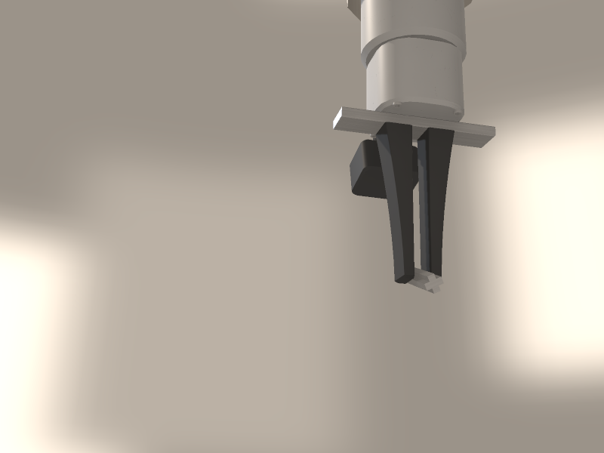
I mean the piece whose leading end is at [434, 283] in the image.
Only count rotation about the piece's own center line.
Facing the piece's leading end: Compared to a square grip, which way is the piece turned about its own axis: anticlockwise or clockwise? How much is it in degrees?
28° anticlockwise
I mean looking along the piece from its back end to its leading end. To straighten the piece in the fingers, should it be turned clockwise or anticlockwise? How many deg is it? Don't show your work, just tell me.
28° anticlockwise
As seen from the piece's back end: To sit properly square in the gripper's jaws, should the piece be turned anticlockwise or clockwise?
anticlockwise
